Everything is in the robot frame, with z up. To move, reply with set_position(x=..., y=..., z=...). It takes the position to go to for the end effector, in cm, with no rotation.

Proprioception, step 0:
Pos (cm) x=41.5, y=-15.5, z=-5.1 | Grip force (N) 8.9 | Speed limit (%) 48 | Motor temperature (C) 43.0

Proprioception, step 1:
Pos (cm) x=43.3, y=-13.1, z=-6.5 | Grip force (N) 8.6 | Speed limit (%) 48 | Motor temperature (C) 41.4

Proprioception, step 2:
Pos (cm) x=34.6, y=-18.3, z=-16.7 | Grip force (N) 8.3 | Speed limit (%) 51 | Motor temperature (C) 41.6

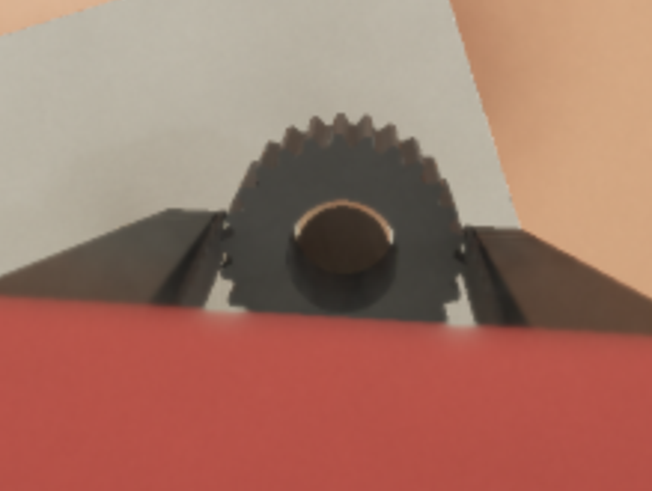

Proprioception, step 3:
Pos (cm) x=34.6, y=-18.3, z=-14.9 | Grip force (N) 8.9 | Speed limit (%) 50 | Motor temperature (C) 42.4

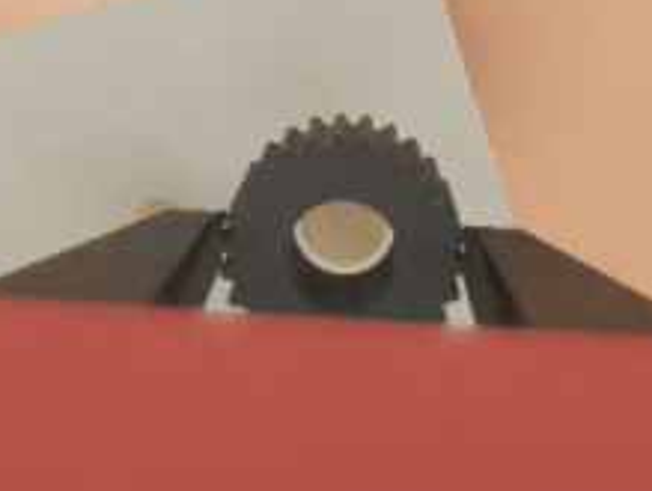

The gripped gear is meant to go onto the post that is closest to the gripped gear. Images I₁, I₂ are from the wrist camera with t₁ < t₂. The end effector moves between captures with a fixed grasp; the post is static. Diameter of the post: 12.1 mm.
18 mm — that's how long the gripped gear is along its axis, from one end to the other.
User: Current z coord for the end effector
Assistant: -14.9
